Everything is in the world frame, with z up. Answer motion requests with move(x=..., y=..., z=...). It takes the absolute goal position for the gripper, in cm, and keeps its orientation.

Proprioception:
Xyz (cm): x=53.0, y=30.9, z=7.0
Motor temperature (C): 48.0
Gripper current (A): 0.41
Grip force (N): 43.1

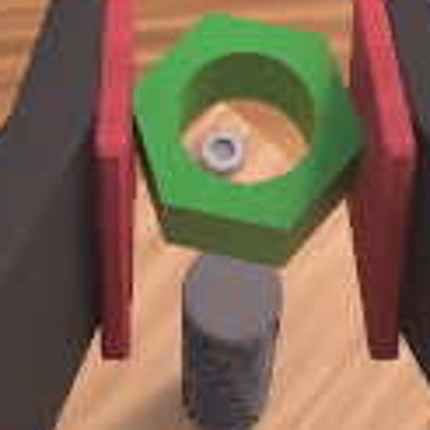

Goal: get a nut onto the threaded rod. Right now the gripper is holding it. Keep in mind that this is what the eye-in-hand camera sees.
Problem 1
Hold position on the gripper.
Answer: move(x=53.0, y=30.9, z=7.0)
